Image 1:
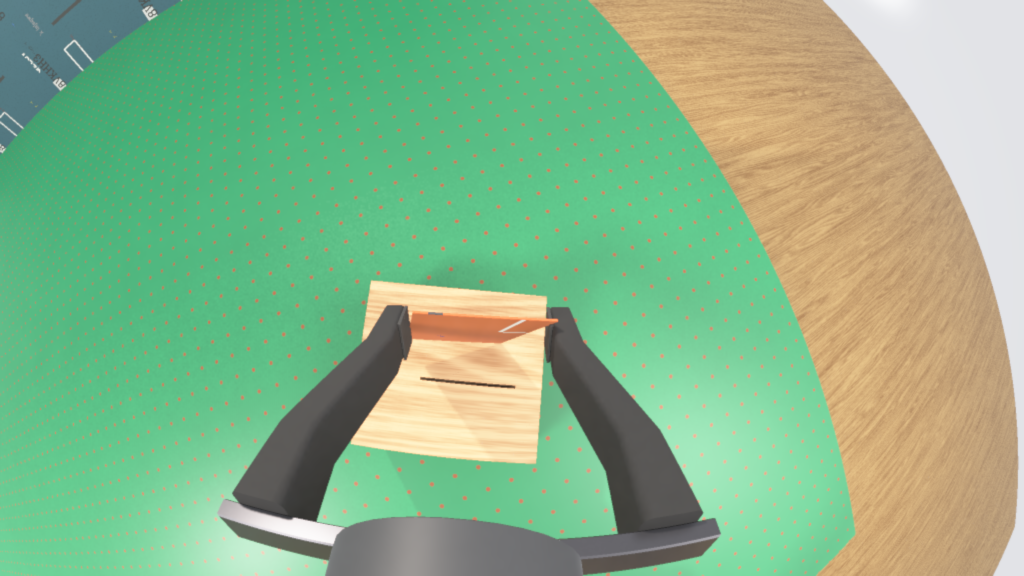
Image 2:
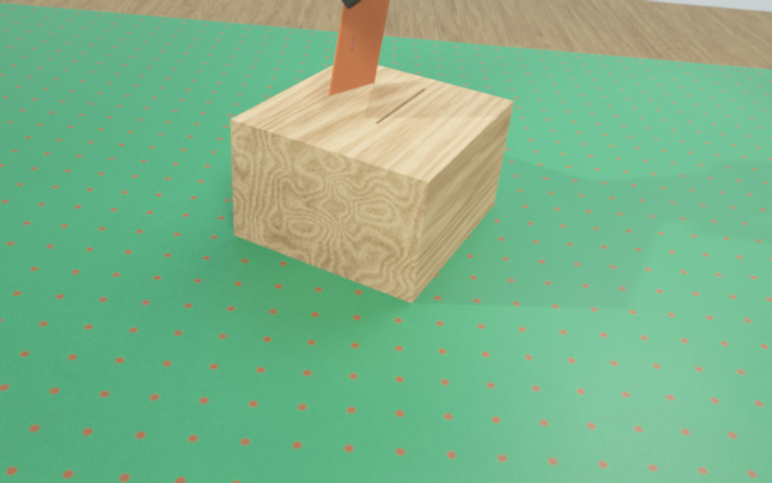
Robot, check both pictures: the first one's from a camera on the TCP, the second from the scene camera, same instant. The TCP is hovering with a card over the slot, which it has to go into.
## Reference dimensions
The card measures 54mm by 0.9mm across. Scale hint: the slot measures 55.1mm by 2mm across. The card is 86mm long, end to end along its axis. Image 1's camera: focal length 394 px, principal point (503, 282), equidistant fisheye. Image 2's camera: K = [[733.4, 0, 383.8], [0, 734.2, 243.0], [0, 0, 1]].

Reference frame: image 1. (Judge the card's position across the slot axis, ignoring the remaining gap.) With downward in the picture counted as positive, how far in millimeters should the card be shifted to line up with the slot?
+24 mm
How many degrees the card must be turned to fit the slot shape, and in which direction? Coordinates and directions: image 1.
4° clockwise
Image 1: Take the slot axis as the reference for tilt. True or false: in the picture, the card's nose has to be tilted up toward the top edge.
False
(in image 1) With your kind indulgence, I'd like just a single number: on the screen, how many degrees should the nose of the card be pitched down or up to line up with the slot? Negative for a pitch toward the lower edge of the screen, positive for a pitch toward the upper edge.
-2°
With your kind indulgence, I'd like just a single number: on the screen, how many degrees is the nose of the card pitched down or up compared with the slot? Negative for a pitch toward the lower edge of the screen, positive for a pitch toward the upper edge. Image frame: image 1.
+2°
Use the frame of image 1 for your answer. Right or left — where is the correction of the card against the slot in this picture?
Right
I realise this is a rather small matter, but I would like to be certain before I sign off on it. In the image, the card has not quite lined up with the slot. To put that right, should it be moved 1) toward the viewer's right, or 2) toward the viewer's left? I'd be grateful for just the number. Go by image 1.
1
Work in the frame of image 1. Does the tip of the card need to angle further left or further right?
Further right
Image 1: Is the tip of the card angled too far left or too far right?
Too far left
